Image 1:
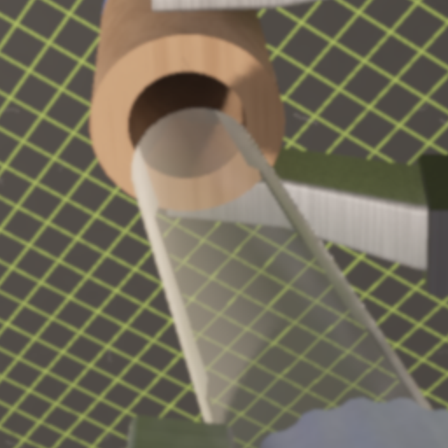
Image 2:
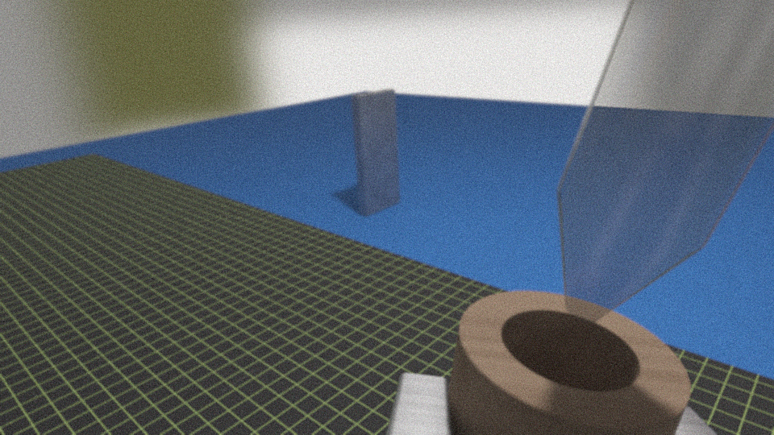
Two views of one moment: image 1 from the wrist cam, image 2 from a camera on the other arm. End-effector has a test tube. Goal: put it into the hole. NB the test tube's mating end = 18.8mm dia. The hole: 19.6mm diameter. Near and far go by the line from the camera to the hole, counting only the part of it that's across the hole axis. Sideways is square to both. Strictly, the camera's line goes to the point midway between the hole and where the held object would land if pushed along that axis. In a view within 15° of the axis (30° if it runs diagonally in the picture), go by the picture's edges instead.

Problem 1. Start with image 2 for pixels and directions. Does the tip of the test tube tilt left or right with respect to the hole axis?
left
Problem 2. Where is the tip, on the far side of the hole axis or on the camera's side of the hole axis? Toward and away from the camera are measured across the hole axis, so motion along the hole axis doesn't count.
far side
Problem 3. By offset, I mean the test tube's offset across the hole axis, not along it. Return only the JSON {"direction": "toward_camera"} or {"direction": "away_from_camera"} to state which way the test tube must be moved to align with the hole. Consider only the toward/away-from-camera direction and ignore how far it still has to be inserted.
{"direction": "toward_camera"}
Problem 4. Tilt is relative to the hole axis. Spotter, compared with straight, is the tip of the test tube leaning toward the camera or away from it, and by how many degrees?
Away from the camera, 5°
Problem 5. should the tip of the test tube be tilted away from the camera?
no
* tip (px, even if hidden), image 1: (178, 132)
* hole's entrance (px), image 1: (186, 125)
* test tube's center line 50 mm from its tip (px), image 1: (241, 267)
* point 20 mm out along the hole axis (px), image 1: (190, 181)
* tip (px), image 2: (581, 311)
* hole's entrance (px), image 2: (568, 345)
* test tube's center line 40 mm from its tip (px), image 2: (716, 26)
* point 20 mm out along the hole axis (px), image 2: (601, 219)
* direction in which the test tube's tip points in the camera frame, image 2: [-0.18, 0.86, 0.48]
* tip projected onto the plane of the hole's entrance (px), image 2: (573, 341)
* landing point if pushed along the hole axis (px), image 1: (177, 119)
